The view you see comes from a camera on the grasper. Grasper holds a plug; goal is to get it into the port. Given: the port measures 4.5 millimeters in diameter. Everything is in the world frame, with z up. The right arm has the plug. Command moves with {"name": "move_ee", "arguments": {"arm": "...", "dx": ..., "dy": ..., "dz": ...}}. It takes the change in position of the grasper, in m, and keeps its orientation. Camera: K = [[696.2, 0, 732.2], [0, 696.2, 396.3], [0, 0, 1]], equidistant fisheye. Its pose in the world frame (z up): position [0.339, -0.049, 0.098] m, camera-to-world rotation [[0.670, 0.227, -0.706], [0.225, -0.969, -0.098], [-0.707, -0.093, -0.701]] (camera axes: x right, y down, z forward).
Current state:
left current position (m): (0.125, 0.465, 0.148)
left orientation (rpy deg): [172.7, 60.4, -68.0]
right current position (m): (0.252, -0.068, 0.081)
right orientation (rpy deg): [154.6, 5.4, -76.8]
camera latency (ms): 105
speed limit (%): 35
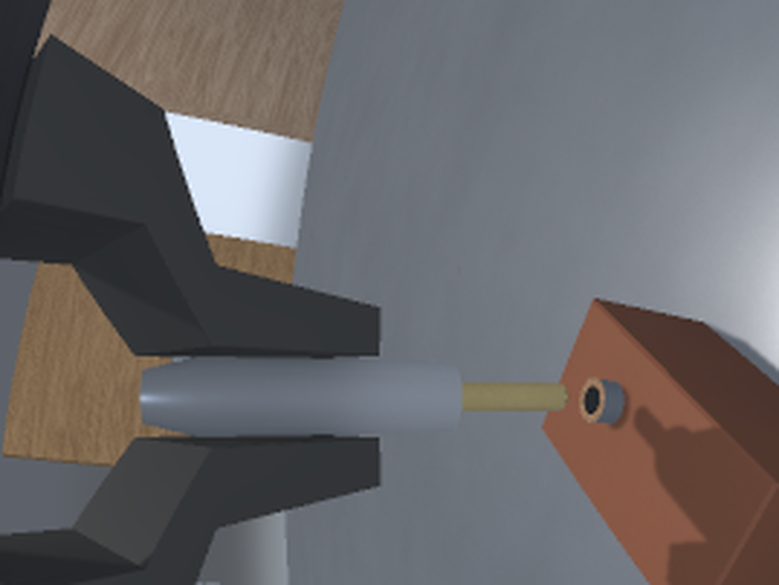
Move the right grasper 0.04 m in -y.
{"name": "move_ee", "arguments": {"arm": "right", "dx": 0.000, "dy": -0.040, "dz": 0.000}}
